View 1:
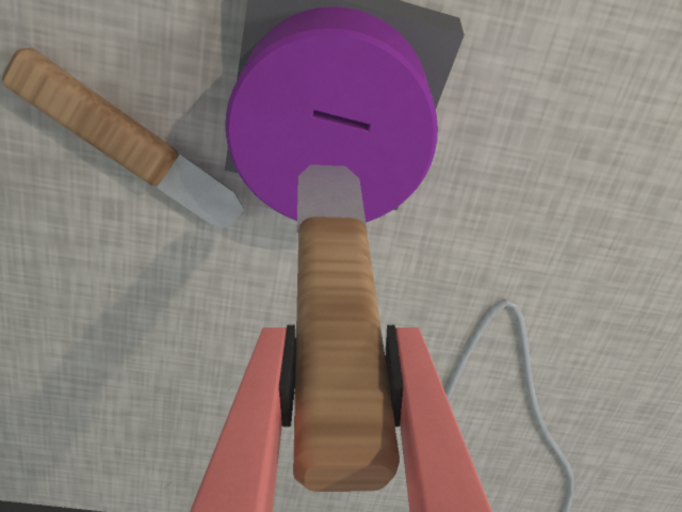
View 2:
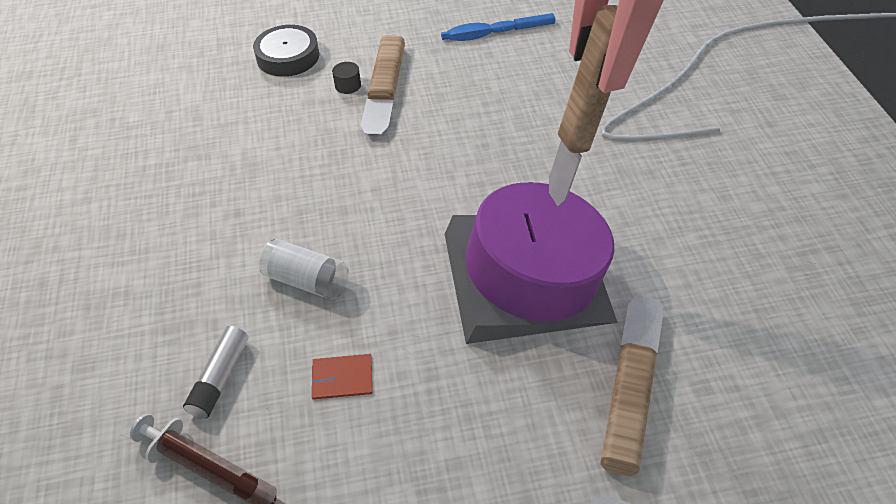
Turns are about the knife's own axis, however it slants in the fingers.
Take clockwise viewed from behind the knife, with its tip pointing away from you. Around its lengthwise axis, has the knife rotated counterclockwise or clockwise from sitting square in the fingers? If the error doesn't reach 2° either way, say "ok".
Clockwise
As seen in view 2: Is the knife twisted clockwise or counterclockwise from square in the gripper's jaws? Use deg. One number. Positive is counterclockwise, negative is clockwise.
-4
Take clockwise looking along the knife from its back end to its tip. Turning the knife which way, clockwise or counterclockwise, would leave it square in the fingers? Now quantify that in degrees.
Counterclockwise, 4°
